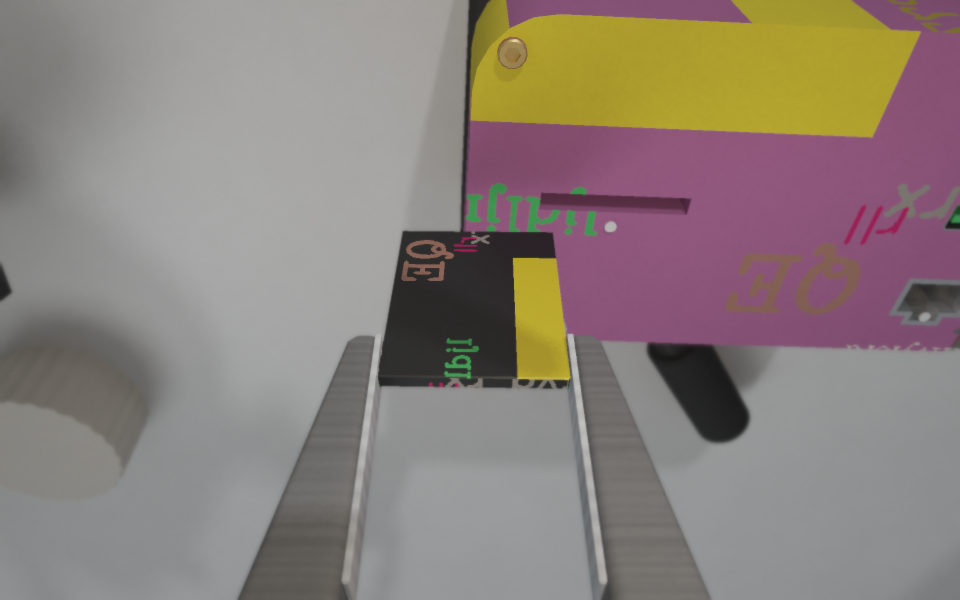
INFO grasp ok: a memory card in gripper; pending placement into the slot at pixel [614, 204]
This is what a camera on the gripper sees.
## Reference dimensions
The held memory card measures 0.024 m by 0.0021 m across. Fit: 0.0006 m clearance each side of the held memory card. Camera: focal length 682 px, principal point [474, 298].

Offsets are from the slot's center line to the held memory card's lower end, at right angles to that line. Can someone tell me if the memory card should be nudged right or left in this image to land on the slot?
It should be nudged right.
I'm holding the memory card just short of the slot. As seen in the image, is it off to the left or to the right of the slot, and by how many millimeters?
To the left, 23 mm
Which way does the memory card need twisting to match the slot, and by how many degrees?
Clockwise, 3°
